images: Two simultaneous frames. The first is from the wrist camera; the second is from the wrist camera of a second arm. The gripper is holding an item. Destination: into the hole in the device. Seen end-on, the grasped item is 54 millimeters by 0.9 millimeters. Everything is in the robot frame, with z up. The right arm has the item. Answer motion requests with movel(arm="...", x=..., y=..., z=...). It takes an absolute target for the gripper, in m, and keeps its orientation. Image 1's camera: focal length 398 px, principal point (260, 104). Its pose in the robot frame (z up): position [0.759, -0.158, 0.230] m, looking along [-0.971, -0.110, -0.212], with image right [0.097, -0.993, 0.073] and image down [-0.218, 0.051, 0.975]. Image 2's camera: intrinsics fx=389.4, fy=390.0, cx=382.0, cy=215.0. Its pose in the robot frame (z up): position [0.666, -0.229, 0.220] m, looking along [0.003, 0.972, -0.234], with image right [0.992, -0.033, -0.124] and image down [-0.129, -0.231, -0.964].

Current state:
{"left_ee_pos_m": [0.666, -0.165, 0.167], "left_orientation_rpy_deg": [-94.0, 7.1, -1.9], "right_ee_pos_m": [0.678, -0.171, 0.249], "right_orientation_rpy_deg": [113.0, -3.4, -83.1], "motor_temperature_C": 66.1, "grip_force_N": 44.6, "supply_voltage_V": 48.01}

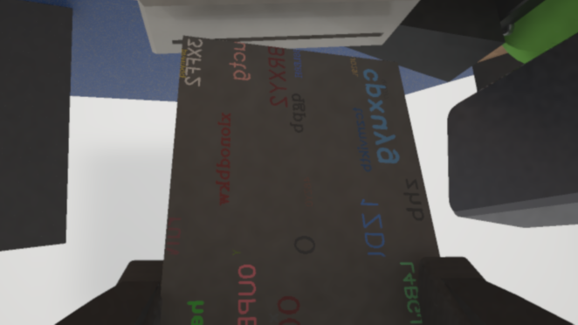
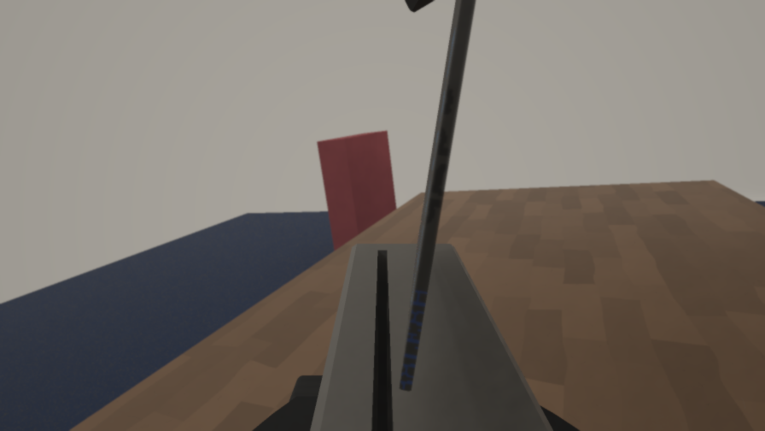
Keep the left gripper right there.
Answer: movel(arm="left", x=0.666, y=-0.165, z=0.167)
